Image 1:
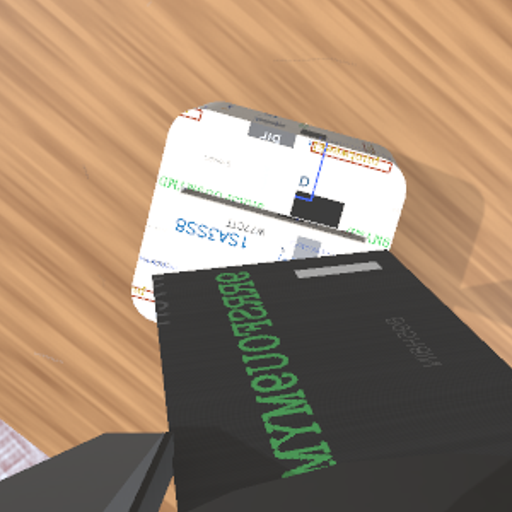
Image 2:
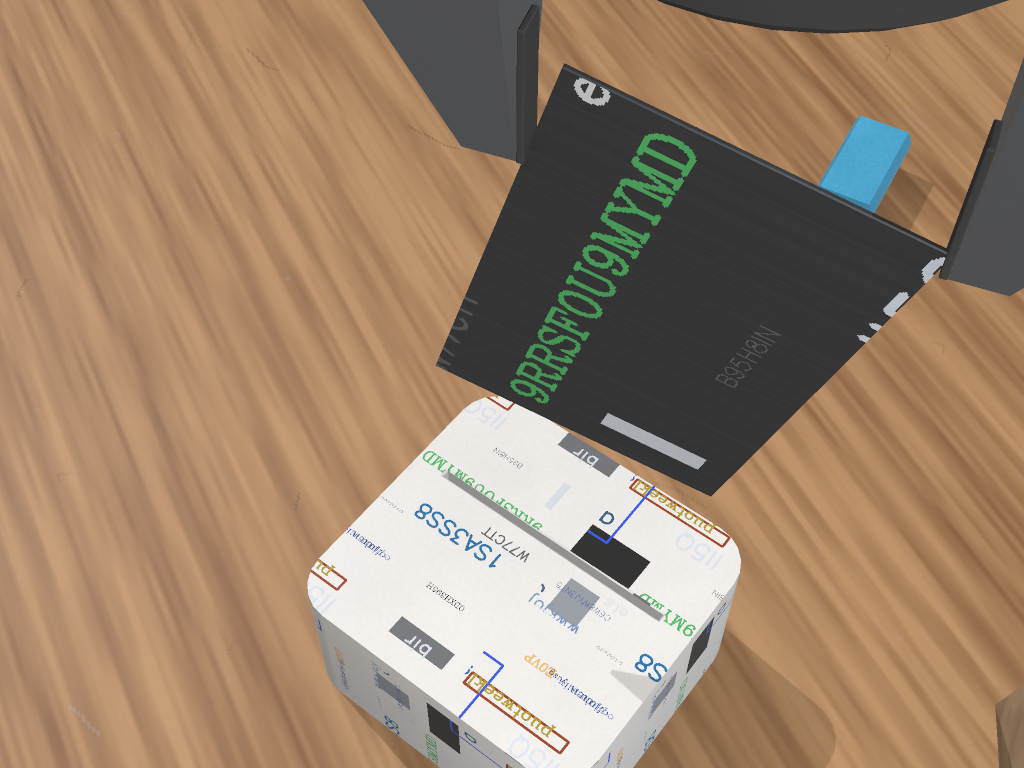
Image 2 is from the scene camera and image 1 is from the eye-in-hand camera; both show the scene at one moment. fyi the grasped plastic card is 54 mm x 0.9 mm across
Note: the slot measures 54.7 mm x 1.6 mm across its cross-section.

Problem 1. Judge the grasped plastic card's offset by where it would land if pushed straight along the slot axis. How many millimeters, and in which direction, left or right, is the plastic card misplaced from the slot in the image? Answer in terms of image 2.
3.5 mm, right

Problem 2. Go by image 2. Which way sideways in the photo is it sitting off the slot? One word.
right

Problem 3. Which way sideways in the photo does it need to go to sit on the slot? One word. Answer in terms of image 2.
left

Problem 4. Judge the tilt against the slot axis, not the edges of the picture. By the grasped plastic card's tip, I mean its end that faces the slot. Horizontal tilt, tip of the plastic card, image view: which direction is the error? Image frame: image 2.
Left

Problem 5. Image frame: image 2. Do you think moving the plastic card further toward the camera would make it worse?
Yes

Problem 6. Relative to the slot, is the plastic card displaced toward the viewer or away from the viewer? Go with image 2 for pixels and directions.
Toward the viewer

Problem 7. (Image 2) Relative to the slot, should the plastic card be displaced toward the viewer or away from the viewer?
Away from the viewer

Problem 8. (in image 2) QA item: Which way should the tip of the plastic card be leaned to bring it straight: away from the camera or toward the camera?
The tip should be leaned 10° toward the camera.

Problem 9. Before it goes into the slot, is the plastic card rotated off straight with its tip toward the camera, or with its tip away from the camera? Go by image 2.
It's rotated with its tip away from the camera.

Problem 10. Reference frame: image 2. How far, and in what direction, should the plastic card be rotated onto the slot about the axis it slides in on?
17 degrees clockwise

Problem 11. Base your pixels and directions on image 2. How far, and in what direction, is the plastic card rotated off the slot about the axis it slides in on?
17 degrees counterclockwise
